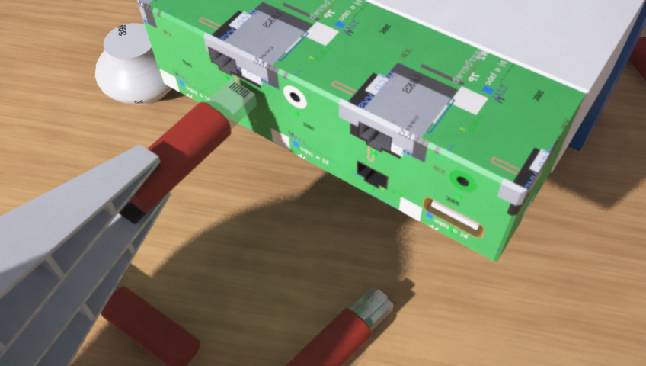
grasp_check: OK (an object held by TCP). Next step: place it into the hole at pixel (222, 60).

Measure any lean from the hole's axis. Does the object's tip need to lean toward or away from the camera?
It needs to lean away from the camera.
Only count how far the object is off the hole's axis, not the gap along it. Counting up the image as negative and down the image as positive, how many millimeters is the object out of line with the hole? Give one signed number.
+13.4 mm
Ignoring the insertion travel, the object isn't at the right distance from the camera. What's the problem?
It's too close to the camera.
